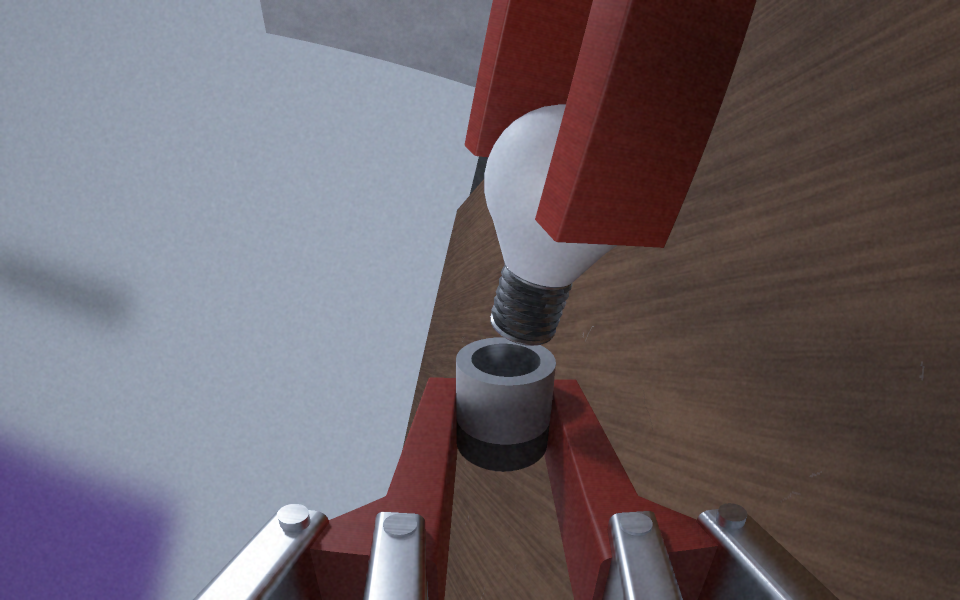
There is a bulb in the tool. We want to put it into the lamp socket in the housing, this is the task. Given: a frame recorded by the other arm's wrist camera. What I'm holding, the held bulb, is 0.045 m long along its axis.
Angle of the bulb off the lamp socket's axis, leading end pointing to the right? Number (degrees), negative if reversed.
-11

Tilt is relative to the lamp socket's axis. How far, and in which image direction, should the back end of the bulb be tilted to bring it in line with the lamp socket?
11° to the left

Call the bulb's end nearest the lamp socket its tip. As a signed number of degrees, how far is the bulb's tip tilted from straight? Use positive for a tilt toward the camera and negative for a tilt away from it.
-10°

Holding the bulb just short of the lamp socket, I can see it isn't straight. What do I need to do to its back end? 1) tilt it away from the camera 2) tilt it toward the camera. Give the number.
1

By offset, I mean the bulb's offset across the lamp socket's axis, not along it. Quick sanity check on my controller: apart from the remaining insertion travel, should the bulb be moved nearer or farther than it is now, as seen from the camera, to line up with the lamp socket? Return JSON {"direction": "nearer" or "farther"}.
{"direction": "farther"}

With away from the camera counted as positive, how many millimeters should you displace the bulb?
3.4 mm
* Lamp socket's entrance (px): (506, 359)
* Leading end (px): (522, 326)
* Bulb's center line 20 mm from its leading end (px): (548, 238)
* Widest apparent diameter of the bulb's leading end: 66 px
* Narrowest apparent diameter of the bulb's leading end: 37 px
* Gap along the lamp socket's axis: 9.7 mm
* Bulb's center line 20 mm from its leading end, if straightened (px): (527, 229)
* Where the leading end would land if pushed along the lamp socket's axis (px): (519, 367)
